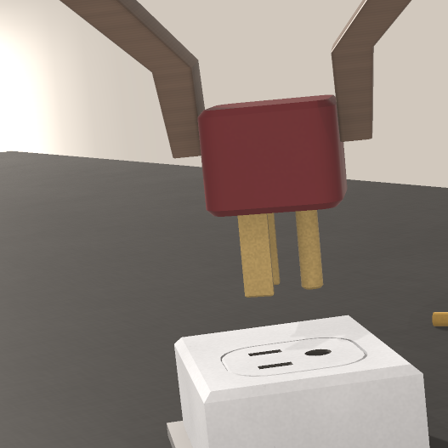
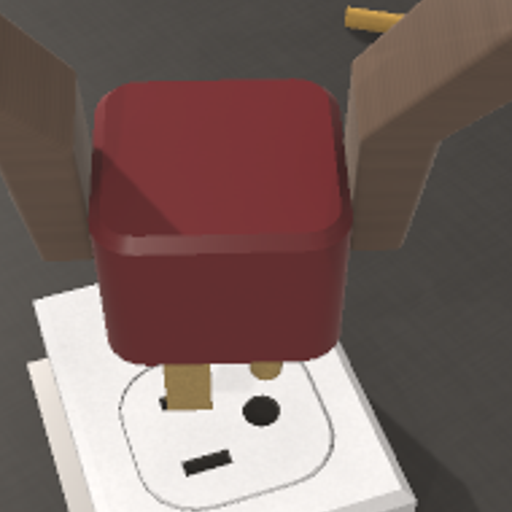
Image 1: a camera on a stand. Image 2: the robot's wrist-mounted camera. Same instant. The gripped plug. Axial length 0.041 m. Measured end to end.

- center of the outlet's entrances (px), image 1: (292, 356)
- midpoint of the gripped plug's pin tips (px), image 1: (286, 289)
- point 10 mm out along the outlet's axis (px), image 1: (288, 312)
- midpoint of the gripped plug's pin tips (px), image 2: (225, 370)
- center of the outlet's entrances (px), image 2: (226, 421)
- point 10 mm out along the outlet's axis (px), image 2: (224, 383)
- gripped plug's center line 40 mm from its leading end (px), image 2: (219, 162)
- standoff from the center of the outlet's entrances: 0.016 m
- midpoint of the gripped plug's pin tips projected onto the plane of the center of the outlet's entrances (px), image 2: (228, 430)
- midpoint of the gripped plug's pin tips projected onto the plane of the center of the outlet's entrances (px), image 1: (293, 357)

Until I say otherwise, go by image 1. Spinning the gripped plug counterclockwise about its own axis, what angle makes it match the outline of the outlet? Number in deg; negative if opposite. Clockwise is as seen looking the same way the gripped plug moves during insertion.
17

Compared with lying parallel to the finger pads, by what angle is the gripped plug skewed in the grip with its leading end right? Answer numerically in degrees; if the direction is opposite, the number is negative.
-1

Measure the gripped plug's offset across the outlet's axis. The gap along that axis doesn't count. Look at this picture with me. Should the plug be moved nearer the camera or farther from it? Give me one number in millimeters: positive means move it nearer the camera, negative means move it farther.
-2 mm

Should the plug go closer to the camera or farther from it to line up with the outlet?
Farther

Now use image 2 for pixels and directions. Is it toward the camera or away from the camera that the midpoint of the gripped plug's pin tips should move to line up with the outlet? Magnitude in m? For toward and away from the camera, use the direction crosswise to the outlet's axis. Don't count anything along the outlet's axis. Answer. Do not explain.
away, 0.002 m

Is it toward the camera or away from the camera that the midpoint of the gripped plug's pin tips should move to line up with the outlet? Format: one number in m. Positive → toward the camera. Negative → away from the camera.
-0.002
